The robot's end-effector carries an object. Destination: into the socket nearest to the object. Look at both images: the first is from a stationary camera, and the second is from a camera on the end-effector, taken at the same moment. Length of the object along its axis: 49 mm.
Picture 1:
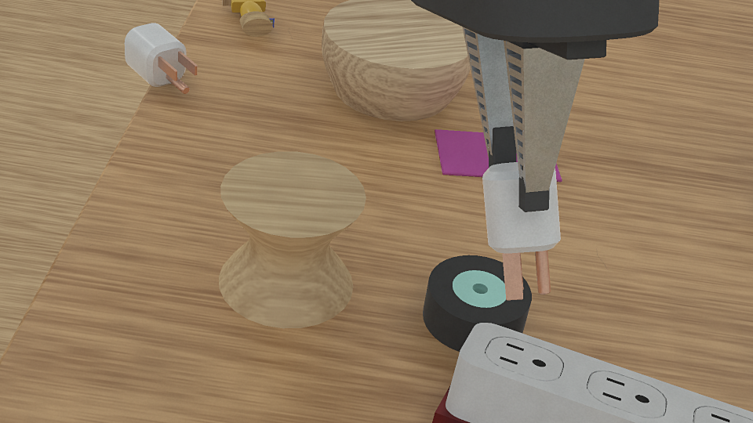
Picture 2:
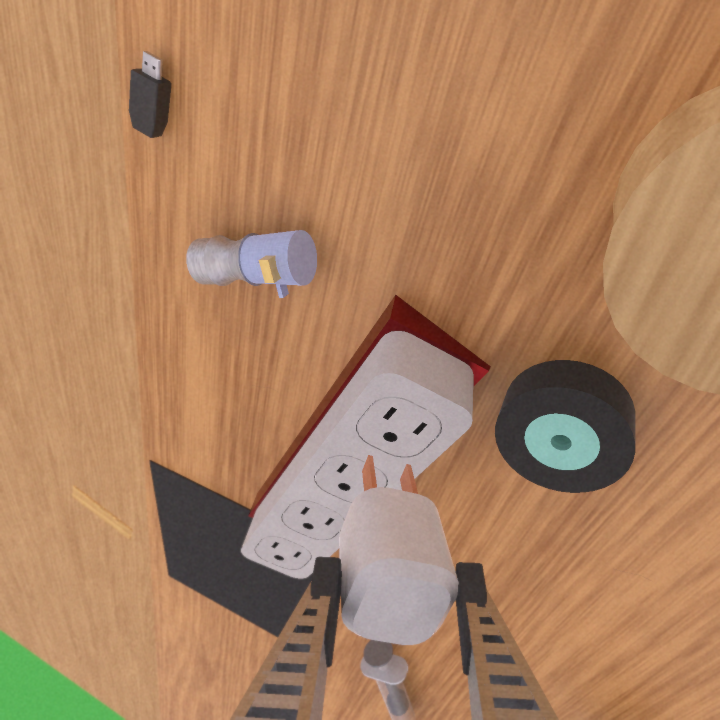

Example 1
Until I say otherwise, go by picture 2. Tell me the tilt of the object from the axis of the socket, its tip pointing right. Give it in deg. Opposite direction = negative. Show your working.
Tip at (381, 479)
30 mm back along its center line: (392, 550)
If it were straight, that would be at (364, 568)
The difference has a component of 23.5 px right
At about 3.71 px/mm, that's 23.5 / 3.71 = 6.3 mm
Its rear end leans asin(6.3 / 30) = 12° that way, so its tip points left
So: -12
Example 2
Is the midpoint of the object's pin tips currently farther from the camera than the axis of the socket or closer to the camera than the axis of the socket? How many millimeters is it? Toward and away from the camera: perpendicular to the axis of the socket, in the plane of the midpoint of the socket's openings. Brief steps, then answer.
Picture 2: tip at (381, 479), socket at (398, 428)
Picture 1: tip at (528, 294), socket at (524, 358)
Let g be the gap along the axis, d the offset away from picture 2's camera, and s the offset to the right in picture 2
s ≈ -2.6 mm
In picture 2 it looks 16.9 mm out along the axis: 0.75 g + 0.67 d + 0.01 s = 16.9
In picture 1 it looks -5.4 mm across the axis (right is positive): 0.94 d - 0.33 s = -5.4
Solving: g = 28.5 mm, d = -6.7 mm
So: 6.7 mm closer
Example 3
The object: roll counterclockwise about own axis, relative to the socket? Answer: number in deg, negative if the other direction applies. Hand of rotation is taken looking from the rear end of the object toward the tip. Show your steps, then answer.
Across its tip, its midline runs from (360, 475) to (401, 484)
Matched to the socket, that would run from (361, 472) to (400, 487)
So it's rolled about 10° counterclockwise
So: 10
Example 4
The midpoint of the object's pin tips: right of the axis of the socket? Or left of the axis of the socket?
Left
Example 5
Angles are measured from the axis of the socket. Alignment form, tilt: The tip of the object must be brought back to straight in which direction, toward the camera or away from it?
The tip must be brought back 17° toward the camera.
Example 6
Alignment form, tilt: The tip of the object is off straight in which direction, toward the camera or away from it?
The tip is off straight by 17° away from the camera.
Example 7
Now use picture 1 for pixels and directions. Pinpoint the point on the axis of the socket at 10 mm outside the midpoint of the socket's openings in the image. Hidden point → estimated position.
(531, 335)
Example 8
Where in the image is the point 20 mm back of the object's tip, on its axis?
(524, 242)
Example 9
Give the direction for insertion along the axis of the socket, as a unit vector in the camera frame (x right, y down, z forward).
[-0.21, 0.91, 0.36]
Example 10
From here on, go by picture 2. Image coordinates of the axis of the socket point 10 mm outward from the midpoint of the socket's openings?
(394, 449)
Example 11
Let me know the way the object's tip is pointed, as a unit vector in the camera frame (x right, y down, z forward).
[-0.06, -0.42, 0.91]
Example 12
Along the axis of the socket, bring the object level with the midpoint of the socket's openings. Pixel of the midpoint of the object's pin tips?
(393, 415)
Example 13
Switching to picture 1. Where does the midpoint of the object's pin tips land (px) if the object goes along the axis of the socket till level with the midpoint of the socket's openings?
(509, 359)
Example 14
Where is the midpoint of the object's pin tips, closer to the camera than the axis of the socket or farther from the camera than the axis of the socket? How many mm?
4.7 mm closer
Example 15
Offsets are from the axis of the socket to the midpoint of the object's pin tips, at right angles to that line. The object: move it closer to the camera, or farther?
Farther
